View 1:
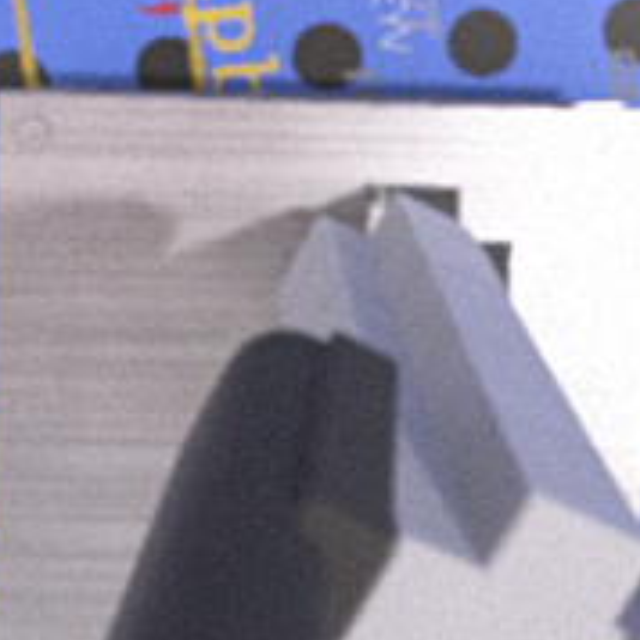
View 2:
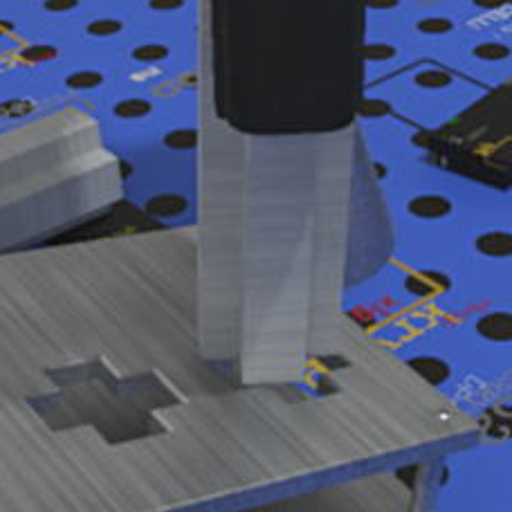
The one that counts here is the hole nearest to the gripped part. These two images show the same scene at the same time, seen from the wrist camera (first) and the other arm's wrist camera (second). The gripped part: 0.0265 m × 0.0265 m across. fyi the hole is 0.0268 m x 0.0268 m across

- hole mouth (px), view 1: (411, 284)
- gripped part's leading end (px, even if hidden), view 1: (384, 291)
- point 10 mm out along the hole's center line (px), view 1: (414, 297)
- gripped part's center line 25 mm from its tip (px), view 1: (410, 366)
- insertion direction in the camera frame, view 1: [-0.05, -0.05, 1.00]
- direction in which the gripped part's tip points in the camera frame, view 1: [-0.14, -0.24, 0.96]
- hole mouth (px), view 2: (276, 361)
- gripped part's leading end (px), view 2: (267, 339)
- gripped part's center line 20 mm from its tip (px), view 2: (269, 258)
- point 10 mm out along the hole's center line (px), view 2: (284, 317)
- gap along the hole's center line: 0.0031 m
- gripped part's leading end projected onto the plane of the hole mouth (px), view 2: (264, 352)
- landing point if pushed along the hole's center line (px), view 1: (384, 287)
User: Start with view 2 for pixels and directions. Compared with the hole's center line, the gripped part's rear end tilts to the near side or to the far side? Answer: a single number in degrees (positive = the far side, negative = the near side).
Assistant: -11
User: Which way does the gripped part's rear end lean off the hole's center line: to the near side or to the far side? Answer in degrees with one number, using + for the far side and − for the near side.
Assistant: -11
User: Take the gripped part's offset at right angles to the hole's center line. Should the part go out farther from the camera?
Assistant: No
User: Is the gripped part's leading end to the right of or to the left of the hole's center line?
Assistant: left
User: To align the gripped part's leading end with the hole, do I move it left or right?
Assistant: right
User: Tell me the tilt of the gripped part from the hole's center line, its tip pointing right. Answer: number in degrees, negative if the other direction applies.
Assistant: +5
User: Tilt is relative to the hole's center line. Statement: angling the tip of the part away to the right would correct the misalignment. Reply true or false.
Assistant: false
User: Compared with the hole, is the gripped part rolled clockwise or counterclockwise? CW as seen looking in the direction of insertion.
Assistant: clockwise
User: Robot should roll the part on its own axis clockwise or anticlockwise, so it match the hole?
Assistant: anticlockwise
